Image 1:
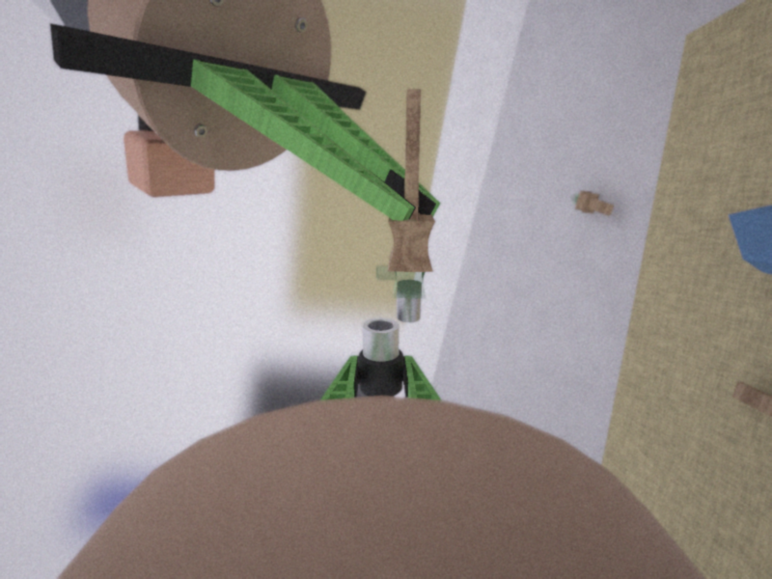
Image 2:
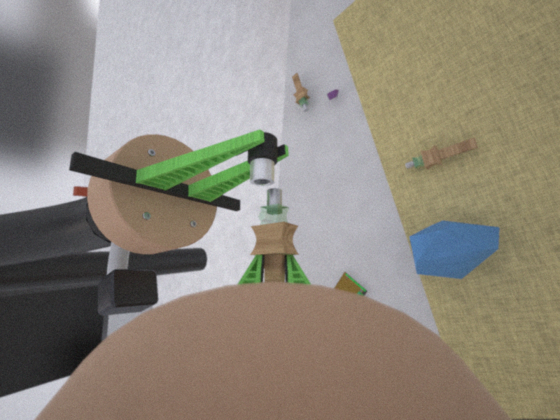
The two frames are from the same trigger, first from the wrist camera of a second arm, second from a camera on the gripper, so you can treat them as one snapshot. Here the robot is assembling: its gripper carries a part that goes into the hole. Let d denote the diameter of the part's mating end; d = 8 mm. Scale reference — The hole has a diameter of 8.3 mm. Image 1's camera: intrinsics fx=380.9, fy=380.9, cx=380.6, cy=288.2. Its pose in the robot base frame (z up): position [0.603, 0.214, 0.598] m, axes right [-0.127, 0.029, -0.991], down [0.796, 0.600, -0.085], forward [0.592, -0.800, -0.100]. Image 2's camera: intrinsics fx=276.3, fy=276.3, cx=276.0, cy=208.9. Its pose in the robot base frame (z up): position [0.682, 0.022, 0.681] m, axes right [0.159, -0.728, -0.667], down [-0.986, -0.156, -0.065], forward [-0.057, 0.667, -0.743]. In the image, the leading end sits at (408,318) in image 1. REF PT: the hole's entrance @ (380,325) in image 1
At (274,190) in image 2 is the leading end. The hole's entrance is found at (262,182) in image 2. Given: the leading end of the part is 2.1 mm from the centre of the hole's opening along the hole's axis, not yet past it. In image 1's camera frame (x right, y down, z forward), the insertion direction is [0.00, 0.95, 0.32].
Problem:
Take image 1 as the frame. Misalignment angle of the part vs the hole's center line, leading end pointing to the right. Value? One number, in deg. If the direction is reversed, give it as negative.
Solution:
0
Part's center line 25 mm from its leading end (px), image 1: (410,243)
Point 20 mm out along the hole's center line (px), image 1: (380,266)
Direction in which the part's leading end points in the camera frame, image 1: [0.00, 0.95, 0.32]
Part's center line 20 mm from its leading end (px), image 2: (274,228)
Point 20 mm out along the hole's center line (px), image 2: (261,221)
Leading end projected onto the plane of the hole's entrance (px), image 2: (274,186)
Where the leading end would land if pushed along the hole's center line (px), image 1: (408,324)

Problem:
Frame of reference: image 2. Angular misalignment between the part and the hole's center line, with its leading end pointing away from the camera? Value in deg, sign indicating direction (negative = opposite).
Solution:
0
